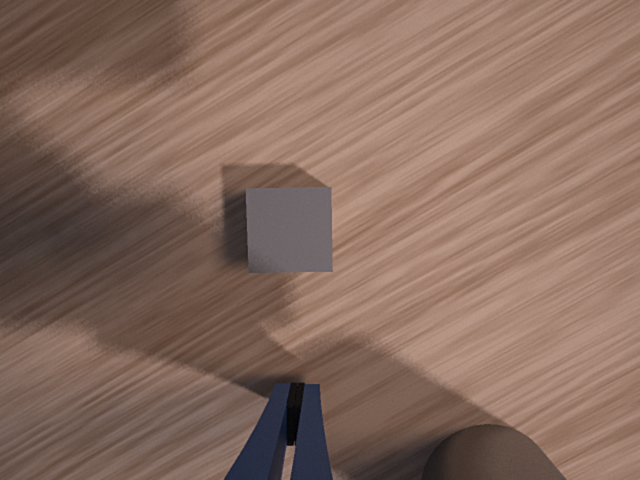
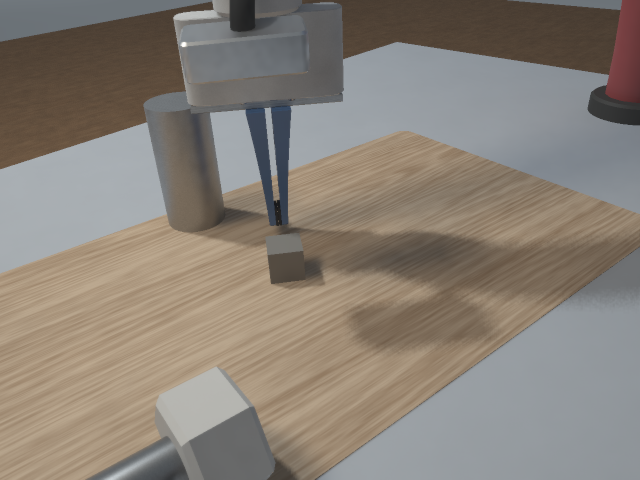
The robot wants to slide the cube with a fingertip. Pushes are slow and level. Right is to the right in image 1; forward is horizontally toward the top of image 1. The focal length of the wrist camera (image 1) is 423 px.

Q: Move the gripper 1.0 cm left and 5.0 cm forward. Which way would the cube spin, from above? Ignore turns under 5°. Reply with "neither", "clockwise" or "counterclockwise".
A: clockwise
